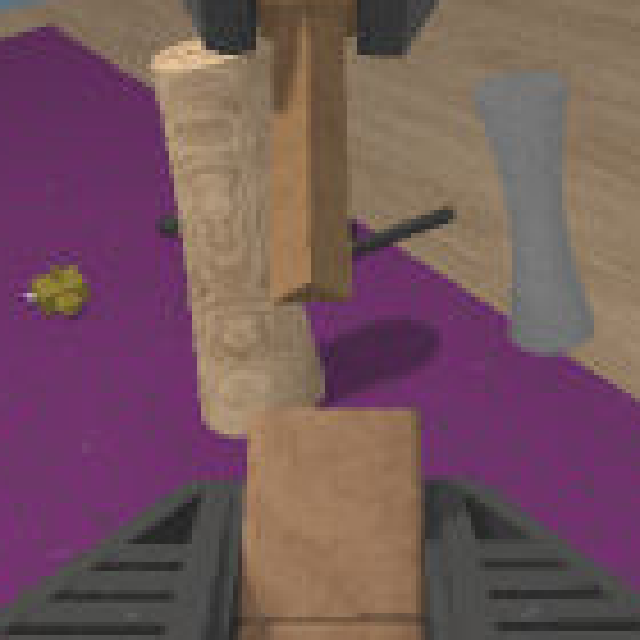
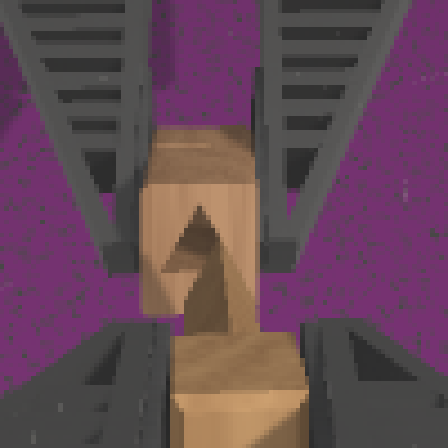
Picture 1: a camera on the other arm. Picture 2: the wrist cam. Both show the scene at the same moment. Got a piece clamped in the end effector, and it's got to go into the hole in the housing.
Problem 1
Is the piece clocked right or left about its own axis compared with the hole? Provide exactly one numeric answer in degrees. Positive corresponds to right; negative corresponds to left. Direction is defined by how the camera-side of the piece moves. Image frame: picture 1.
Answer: 0

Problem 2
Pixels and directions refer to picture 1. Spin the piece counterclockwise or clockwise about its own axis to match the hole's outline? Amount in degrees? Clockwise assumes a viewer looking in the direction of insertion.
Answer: 0 deg

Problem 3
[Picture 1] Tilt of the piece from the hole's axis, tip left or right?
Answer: right

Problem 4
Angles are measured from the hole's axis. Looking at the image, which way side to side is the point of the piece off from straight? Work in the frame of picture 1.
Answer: Right

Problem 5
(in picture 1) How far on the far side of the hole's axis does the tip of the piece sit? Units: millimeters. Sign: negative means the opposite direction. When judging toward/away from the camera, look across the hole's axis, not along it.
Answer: -1.5

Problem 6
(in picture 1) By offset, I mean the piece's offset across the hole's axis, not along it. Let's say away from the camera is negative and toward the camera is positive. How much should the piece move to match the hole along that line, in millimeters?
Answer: -1.5 mm

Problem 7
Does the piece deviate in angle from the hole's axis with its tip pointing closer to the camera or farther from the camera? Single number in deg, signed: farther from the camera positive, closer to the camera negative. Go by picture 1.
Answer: +5

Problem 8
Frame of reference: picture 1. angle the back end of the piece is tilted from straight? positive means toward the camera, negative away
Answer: +5°
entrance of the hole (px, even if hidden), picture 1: (334, 434)
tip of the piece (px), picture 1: (310, 296)
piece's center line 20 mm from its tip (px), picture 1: (308, 103)
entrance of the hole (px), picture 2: (199, 248)
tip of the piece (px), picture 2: (219, 278)
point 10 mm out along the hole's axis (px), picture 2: (197, 284)
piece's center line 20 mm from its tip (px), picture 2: (227, 348)
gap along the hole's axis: 12.1 mm
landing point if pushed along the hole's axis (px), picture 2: (219, 235)
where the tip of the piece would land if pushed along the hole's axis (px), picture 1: (306, 429)
